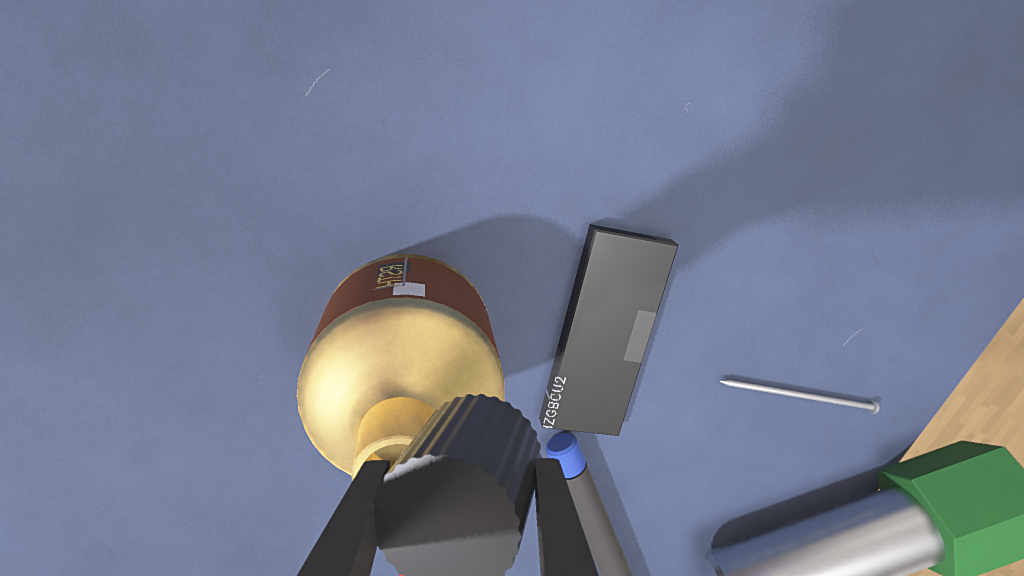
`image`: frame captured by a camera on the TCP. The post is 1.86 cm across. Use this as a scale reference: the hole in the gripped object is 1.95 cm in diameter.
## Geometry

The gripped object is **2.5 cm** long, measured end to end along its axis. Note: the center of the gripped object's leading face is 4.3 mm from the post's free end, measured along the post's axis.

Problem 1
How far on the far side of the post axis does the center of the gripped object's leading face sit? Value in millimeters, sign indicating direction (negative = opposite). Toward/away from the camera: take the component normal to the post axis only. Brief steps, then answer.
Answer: Leading end at (480, 451), post at (398, 475)
Gap along the axis ≈ 4.3 mm
Pushed straight on, it lands at (478, 439)
Its miss has a component of 30.7 px toward the camera
Scale that way ≈ 4.16 px/mm
Offset = 30.7 / 4.16 = 7.4 mm
Answer: -7.4

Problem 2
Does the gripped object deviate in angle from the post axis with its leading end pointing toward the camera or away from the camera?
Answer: away

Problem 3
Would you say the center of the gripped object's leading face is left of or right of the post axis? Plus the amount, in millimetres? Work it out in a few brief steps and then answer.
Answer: Leading end at (480, 451), post at (398, 475)
Gap along the axis ≈ 4.3 mm
Pushed straight on, it lands at (478, 439)
Its miss has a component of 81.8 px right
Scale that way ≈ 4.98 px/mm
Offset = 81.8 / 4.98 = 16.4 mm
Answer: 16.4 mm right

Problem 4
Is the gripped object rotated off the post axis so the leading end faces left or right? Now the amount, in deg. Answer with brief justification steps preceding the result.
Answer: Leading end at (480, 451)
20 mm back along its center line: (453, 508)
If it were straight, that would be at (491, 524)
The difference has a component of 37.9 px left
At about 6.13 px/mm, that's 37.9 / 6.13 = 6.2 mm
Its tail end leans asin(6.2 / 20) = 18° that way, so its leading end points right
Answer: 18° right

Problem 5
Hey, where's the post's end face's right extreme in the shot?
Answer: (444, 472)

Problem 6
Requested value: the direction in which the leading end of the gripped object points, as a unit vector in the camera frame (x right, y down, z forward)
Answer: [0.18, -0.19, 0.97]

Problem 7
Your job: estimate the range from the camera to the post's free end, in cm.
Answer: 12.8 cm

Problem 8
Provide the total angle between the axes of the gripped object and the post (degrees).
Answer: 20
